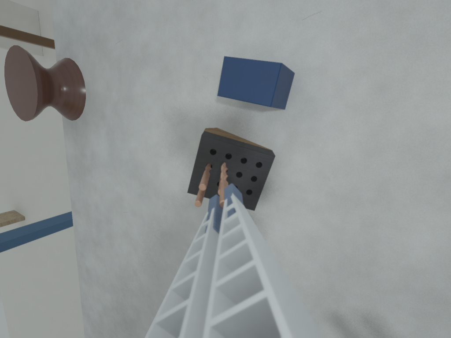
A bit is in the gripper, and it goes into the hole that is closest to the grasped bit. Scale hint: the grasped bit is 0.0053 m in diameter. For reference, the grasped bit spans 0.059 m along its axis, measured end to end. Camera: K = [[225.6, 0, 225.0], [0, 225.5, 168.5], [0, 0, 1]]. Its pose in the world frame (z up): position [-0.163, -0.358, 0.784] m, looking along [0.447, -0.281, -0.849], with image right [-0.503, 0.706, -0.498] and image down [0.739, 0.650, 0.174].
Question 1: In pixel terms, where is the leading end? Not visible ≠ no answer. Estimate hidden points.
[224, 165]
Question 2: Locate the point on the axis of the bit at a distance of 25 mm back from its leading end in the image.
[224, 178]
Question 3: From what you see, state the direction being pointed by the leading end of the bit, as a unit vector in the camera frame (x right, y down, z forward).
[0.00, -0.38, 0.92]
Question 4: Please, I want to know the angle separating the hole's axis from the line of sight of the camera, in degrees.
17°
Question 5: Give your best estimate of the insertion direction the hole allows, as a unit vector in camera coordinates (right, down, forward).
[0.04, -0.35, 0.94]
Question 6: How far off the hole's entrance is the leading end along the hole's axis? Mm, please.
Can't tell exactly at this size: about 12 to 33 mm. A closer look would settle it.
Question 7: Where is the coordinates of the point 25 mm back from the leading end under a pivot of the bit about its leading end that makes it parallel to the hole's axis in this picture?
[222, 177]
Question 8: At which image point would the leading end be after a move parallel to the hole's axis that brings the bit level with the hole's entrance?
[225, 158]
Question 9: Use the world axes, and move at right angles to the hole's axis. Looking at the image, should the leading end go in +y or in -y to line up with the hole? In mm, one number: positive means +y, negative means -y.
1.1
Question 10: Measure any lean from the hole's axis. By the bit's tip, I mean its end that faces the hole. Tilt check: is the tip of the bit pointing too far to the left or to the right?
left
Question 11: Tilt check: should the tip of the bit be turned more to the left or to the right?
right
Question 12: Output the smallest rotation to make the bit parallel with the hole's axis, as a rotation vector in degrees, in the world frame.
[3, 0, 1]
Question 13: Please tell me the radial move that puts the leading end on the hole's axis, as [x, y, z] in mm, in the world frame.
[-3.0, 1.1, -1.1]
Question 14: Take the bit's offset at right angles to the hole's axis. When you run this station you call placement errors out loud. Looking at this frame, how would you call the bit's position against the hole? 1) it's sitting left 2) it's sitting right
1
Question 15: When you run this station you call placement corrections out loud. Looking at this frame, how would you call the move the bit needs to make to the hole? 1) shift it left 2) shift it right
2
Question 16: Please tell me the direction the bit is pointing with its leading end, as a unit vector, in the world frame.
[0.13, -0.51, -0.85]
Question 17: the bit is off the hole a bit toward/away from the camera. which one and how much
away, 2.1 mm
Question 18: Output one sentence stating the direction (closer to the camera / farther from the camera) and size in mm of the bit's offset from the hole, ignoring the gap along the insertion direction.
The bit is 2.1 mm farther from the camera.
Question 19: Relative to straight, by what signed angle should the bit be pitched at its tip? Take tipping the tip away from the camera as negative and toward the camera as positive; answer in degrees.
-2°
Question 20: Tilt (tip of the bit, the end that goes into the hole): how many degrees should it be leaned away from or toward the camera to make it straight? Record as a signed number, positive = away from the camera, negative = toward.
2°
